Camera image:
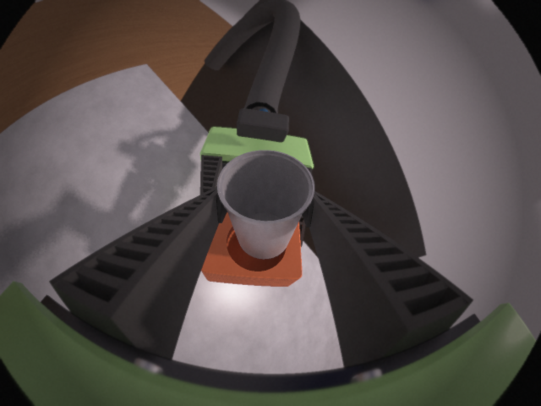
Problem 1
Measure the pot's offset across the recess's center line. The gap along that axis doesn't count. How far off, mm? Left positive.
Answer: -3.4 mm

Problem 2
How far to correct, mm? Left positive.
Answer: 3.4 mm

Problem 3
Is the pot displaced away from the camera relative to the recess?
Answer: Yes

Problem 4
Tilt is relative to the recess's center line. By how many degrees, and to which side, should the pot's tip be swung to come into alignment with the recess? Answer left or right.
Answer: 7 degrees, left

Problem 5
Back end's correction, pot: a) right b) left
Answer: a

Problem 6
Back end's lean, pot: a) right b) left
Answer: b
